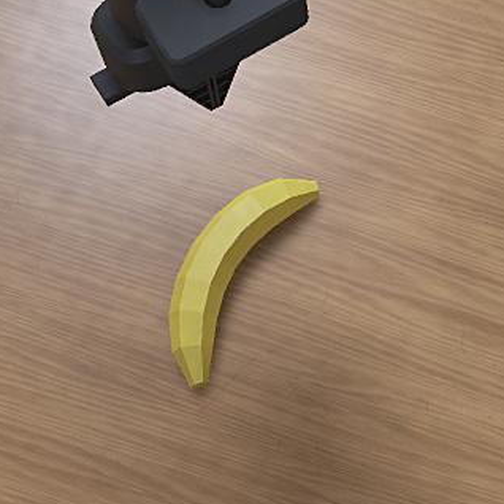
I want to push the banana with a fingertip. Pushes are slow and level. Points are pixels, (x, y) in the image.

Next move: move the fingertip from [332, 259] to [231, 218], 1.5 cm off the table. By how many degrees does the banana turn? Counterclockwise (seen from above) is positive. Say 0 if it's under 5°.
24
